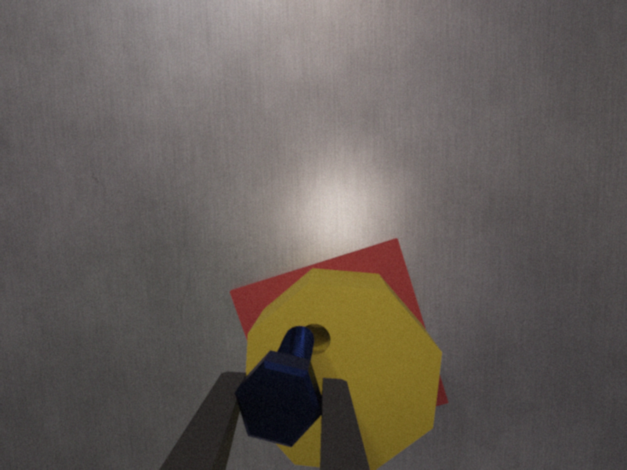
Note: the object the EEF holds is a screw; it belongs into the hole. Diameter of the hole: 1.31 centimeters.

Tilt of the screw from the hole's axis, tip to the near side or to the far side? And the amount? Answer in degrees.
6° to the far side
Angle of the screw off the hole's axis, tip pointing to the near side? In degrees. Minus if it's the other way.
-6
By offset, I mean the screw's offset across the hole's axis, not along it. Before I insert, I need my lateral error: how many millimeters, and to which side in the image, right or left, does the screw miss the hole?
5.8 mm, left
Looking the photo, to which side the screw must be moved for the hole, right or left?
Right
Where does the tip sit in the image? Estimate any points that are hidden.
[299, 340]
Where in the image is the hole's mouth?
[314, 339]
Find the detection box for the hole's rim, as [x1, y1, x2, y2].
[298, 323, 330, 354]
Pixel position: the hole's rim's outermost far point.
[311, 354]
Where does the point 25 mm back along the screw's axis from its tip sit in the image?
[291, 365]
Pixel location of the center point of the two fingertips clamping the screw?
[284, 379]
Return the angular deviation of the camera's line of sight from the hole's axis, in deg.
23
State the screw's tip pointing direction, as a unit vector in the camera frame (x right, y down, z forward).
[0.06, 0.00, 1.00]
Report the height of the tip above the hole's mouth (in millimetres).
6.0
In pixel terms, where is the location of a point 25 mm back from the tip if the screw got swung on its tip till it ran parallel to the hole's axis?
[291, 373]
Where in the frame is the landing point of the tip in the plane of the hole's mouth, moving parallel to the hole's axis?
[300, 334]
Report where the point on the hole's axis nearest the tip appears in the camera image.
[313, 345]
